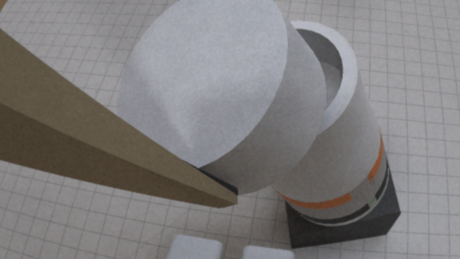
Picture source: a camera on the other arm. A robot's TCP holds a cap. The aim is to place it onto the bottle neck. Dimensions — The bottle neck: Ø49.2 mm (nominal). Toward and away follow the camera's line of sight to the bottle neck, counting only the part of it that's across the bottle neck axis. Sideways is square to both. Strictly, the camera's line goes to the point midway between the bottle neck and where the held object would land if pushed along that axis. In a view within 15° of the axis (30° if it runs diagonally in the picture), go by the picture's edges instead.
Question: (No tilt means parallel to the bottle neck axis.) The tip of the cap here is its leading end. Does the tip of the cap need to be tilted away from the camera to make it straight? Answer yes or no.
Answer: no
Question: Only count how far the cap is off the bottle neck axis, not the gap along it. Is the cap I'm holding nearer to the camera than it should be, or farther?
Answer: It's nearer than it should be.
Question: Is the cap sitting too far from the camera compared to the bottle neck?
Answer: No
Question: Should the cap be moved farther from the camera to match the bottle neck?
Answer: Yes
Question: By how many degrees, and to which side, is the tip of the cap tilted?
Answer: 9° to the right
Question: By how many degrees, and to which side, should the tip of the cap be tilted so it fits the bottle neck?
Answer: 9° to the left
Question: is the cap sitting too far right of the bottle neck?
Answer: no
